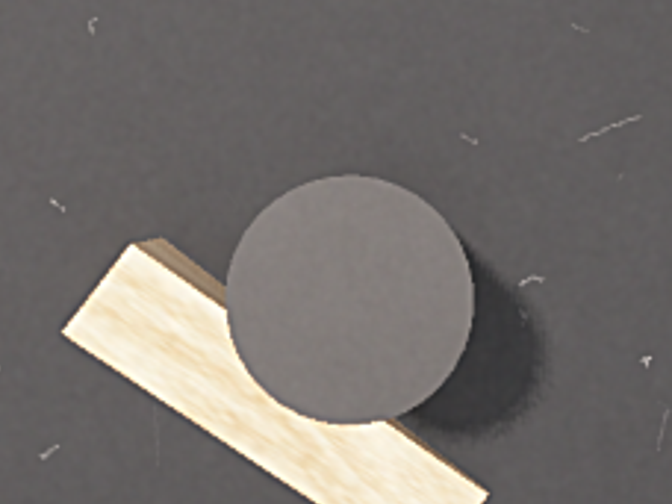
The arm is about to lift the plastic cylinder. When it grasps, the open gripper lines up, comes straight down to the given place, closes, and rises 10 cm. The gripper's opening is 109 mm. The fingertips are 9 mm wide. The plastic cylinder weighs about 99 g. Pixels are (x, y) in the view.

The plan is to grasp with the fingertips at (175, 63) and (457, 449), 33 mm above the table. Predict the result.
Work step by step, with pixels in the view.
Way in: clear.
The fingers overlap it by 44 mm from their tips.
Width at the pads: 41 mm
Once gripped, the pads press on it about 5° from head-on.
Weight: about 99 g
Center of mass: (360, 275), 6 mm horizontally from the middle of where it's gripped
The pads can hold that.
Answer: It's held firmly, and lifts cleanly.
